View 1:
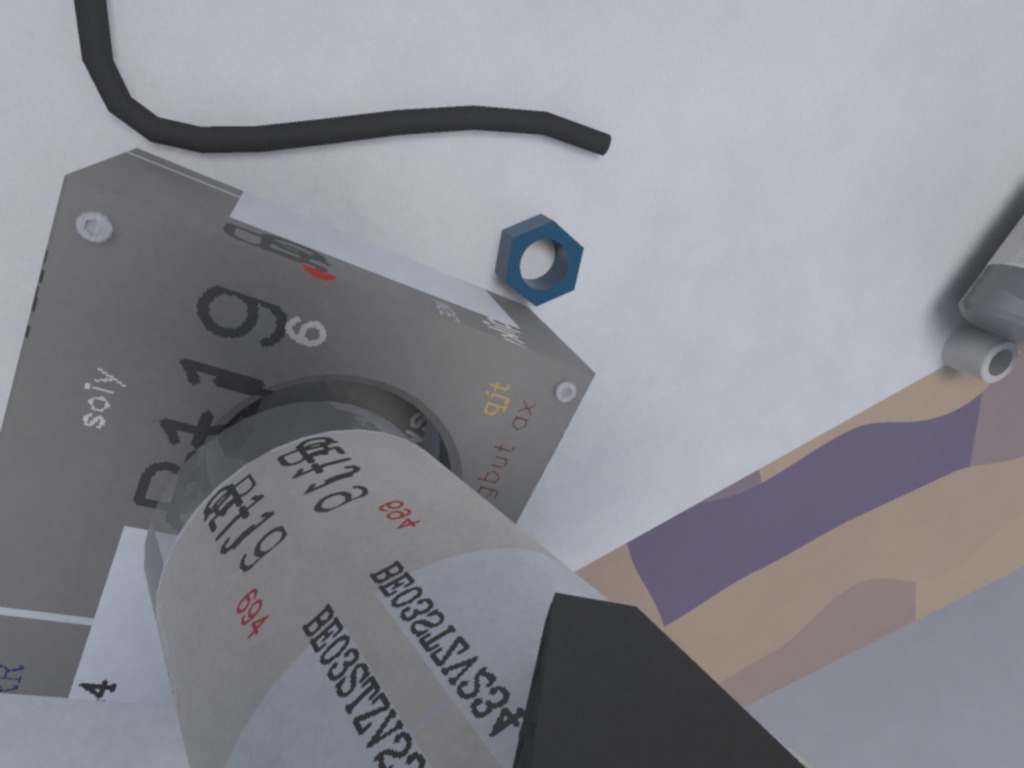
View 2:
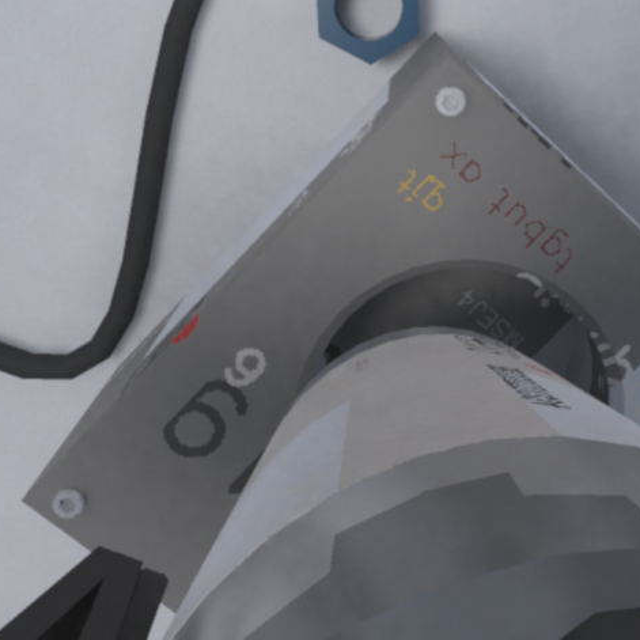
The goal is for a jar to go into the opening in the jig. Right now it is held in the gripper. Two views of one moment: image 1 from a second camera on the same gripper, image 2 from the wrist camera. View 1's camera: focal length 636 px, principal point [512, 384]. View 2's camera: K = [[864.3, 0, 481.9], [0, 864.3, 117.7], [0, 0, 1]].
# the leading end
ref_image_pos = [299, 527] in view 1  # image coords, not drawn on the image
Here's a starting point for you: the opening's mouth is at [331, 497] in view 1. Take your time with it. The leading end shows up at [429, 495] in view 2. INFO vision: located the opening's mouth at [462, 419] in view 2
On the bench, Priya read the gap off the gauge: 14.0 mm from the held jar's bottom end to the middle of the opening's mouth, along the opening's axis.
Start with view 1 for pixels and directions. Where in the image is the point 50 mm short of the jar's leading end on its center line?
[433, 730]
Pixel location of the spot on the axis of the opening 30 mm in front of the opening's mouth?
[339, 603]
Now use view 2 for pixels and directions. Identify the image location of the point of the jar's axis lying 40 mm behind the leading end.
[456, 602]
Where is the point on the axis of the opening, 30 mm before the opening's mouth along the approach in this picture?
[479, 537]
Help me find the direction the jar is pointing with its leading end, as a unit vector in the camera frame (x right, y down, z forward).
[-0.13, 0.16, 0.98]
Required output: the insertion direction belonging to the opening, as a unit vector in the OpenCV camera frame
[-0.10, -0.16, 0.98]
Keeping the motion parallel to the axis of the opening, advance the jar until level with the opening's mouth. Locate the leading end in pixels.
[426, 444]
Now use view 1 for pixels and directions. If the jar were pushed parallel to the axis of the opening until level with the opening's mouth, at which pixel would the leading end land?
[299, 483]
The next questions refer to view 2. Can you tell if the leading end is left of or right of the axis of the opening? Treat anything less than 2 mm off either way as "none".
left
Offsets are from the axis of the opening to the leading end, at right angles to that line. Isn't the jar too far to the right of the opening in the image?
No
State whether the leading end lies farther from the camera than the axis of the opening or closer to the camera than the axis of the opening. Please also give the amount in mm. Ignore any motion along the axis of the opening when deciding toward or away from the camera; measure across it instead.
farther, 4 mm
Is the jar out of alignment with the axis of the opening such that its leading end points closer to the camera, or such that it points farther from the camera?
farther
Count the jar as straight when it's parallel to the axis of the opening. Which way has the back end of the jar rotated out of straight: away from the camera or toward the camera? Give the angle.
Toward the camera, 18°
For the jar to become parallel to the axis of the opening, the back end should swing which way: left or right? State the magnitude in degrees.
left, 4°
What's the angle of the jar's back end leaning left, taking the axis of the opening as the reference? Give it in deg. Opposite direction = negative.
-4
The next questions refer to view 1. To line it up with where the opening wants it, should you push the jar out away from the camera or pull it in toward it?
Push out
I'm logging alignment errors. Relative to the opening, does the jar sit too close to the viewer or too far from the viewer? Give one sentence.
It sits too close to the viewer.
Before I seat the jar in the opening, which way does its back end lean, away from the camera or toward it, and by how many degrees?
Toward the camera, by 5 degrees.
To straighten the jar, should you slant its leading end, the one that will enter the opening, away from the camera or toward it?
toward
